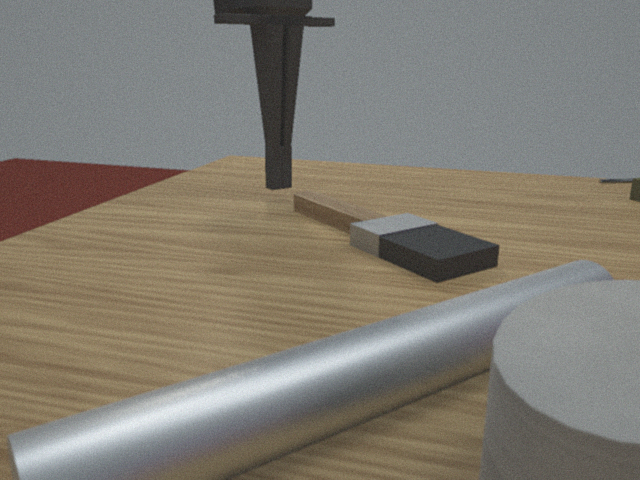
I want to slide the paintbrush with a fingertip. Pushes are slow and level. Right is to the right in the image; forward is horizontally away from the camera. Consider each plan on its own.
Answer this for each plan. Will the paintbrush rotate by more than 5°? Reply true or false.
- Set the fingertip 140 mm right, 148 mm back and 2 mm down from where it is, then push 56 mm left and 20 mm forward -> true
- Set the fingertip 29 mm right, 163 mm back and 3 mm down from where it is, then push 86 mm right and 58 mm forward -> true
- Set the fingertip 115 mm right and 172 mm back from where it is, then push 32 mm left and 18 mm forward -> true
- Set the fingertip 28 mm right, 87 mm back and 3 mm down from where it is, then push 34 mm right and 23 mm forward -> true
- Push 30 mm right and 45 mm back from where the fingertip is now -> false
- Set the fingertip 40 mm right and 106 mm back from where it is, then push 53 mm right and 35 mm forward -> true
